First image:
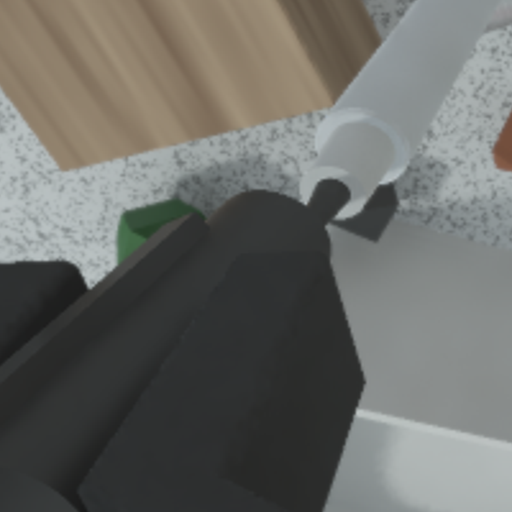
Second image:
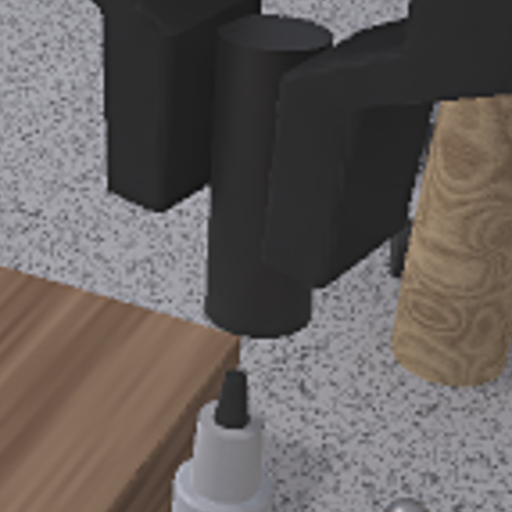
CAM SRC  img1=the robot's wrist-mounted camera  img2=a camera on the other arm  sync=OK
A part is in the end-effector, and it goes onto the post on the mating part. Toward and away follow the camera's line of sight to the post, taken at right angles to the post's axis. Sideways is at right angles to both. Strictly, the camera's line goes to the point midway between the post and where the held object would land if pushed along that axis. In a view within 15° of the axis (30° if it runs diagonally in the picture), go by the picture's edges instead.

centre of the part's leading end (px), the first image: (274, 238)
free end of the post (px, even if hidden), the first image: (310, 225)
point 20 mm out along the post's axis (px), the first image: (232, 342)
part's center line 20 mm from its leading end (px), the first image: (160, 359)
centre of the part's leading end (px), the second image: (258, 314)
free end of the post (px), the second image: (236, 375)
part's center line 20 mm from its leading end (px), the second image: (267, 171)
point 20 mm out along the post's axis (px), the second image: (249, 243)
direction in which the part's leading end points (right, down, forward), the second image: [0.00, 0.82, 0.57]
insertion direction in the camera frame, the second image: [-0.02, 0.76, 0.65]
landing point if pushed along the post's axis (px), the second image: (252, 361)
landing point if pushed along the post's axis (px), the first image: (301, 200)

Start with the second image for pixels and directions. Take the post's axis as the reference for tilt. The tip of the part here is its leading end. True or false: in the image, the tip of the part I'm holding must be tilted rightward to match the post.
False

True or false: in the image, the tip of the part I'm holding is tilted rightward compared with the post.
True

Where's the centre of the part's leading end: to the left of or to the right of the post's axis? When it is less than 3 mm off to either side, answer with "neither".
neither

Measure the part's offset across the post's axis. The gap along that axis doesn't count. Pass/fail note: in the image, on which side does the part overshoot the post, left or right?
Right

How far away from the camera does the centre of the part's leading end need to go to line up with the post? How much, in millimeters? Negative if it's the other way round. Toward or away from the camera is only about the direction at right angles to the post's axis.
-4

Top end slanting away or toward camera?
away
